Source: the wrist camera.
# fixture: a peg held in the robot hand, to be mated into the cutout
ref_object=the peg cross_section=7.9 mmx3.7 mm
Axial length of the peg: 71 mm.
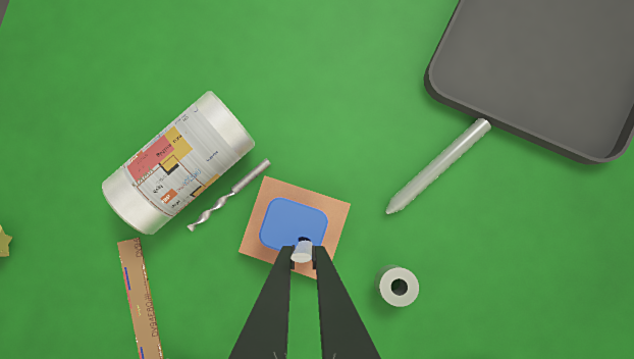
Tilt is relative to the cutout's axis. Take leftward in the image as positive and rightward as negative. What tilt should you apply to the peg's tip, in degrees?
1.7°
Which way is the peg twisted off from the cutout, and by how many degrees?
Counterclockwise, 18.8°
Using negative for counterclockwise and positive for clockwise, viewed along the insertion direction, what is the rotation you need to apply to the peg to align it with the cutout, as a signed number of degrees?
+18.8°
